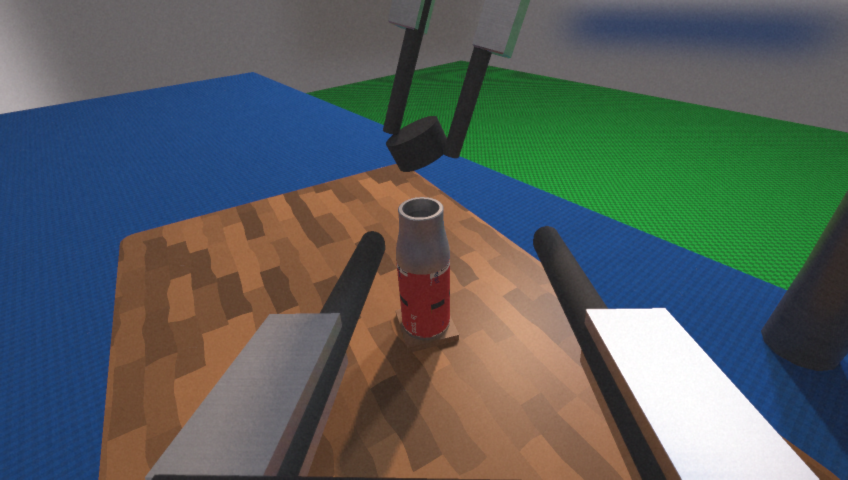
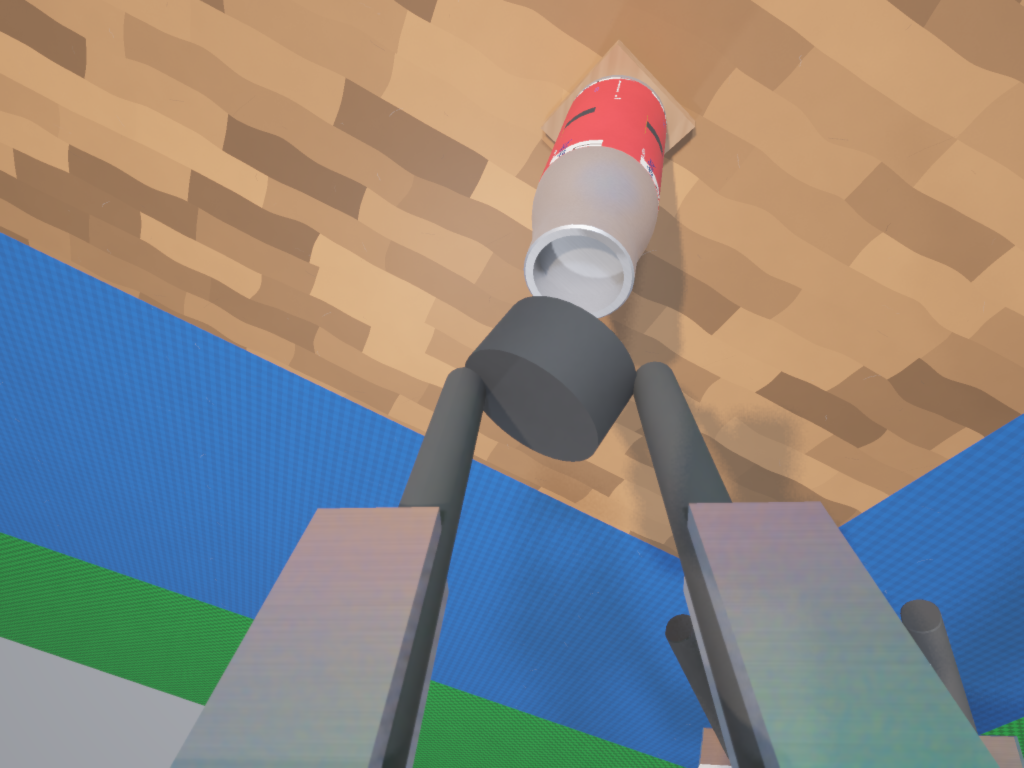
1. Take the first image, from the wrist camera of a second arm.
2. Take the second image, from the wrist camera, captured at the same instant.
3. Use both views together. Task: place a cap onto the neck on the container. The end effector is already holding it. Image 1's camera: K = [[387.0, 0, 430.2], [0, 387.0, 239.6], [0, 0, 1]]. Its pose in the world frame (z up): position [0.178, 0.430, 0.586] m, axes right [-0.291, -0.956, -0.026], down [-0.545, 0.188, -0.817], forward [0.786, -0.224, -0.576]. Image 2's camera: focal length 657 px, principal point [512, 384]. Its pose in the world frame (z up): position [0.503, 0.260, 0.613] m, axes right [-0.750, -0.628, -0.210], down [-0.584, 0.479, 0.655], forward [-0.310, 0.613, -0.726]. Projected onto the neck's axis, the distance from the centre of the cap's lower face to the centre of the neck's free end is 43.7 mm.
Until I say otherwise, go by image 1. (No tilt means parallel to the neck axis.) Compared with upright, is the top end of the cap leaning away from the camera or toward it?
away
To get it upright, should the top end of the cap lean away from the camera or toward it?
toward
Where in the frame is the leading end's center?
[424, 156]
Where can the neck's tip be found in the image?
[420, 207]
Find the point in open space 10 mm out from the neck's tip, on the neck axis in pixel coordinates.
[420, 196]
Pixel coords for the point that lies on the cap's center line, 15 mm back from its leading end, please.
[415, 138]
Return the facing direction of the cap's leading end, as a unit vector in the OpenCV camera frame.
[0.43, 0.76, 0.49]
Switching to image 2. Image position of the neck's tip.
[577, 276]
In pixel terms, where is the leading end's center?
[569, 353]
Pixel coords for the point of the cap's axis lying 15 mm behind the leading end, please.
[541, 391]
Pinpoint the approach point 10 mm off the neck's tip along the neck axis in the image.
[573, 293]
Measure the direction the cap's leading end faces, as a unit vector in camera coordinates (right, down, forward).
[0.55, -0.69, 0.48]
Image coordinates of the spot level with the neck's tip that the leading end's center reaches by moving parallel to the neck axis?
[589, 270]
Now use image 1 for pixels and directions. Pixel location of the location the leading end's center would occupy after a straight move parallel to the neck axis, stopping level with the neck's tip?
[426, 207]
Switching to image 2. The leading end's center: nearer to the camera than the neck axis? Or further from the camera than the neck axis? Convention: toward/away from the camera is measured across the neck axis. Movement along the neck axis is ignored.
nearer
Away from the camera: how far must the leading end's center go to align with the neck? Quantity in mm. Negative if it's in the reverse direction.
+3.1
